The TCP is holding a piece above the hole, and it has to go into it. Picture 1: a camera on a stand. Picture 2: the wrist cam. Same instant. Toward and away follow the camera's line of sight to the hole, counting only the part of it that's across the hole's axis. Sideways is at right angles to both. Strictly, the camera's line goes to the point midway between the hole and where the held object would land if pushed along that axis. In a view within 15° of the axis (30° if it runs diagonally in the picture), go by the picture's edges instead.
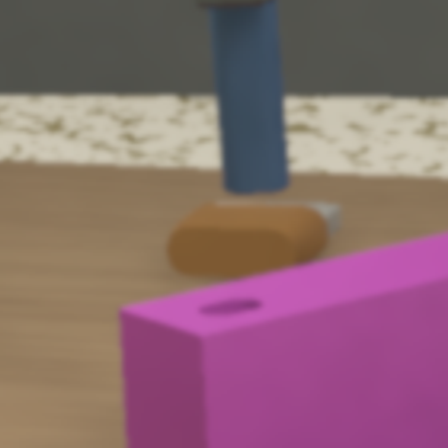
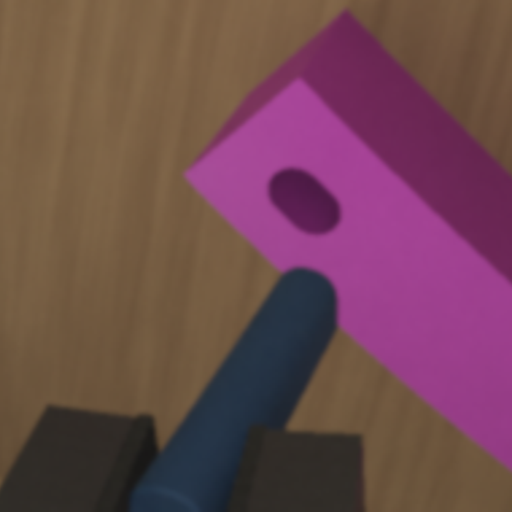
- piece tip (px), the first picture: x=256, y=187
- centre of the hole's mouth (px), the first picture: x=230, y=307
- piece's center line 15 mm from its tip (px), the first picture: x=249, y=94
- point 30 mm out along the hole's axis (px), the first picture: x=221, y=116
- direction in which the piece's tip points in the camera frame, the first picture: [0.10, 0.93, 0.35]
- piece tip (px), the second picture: x=308, y=303
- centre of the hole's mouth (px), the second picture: x=304, y=201
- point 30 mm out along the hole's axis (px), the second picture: x=241, y=325
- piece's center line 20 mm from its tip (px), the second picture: x=251, y=400
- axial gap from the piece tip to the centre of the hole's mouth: 17.8 mm
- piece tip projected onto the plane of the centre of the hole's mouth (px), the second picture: x=337, y=233
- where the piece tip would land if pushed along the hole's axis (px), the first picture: x=261, y=299
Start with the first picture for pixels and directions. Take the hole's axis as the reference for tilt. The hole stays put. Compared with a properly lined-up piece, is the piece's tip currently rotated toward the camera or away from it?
The tip is rotated 3.7° away from the camera.
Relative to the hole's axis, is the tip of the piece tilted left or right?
right
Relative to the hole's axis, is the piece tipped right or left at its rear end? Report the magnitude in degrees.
left, 1.9 degrees
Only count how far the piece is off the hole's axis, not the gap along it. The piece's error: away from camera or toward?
Away from the camera.
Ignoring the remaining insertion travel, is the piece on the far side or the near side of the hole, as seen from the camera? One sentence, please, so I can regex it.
It is on the far side.
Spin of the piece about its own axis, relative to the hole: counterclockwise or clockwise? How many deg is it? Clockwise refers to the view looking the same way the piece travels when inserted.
clockwise, 43.3 degrees
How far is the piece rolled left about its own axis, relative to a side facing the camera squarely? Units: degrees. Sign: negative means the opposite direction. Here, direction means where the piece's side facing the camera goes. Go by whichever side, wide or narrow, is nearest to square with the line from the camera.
8.2
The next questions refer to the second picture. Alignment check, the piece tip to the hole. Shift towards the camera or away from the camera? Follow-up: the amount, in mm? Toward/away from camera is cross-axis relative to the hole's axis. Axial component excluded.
towards, 2.3 mm
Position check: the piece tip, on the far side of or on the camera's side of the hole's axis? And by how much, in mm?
far side, 2.3 mm
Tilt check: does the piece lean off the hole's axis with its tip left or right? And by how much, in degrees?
right, 4.2 degrees
